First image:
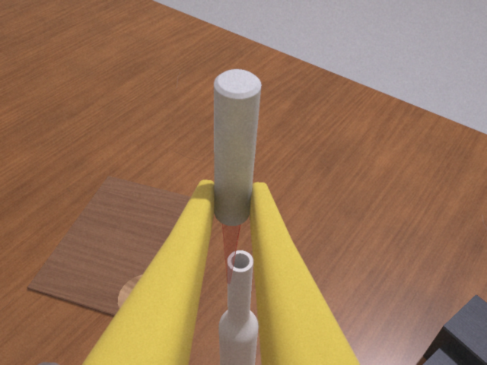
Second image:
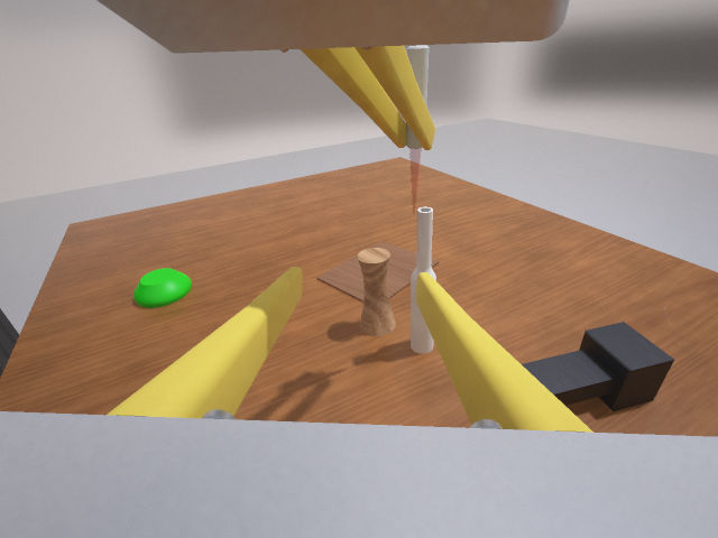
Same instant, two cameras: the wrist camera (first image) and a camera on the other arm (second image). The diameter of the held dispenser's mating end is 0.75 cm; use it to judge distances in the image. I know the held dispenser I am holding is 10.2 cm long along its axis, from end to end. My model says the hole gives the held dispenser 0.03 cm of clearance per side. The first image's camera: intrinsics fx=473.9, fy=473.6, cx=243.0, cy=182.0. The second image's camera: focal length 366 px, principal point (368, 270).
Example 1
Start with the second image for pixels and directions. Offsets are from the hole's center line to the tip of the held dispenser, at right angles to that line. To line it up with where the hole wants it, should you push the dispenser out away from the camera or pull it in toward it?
Push out
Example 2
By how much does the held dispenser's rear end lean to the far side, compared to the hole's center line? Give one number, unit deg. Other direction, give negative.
-2
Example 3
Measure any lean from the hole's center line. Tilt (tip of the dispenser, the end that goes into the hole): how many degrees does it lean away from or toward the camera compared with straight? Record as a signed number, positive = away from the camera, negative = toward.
2°
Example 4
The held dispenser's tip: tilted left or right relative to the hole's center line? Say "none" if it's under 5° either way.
none
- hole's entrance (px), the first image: (240, 260)
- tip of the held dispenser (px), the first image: (228, 282)
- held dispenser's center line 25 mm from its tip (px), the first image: (230, 248)
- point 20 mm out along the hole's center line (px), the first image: (241, 232)
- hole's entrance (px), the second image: (425, 209)
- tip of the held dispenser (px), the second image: (413, 213)
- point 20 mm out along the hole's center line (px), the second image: (426, 183)
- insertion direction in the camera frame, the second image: [0.06, 0.85, 0.52]
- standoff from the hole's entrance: 1.6 mm
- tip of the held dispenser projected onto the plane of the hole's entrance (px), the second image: (413, 215)
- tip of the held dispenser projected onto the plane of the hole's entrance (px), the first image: (228, 284)
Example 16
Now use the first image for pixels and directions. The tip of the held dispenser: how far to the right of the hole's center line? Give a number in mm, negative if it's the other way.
-4.8
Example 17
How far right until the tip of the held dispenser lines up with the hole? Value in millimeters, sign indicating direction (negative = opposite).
4.8
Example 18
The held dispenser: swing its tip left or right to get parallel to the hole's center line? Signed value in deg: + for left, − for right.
-1
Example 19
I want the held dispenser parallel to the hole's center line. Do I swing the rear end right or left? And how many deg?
1° left
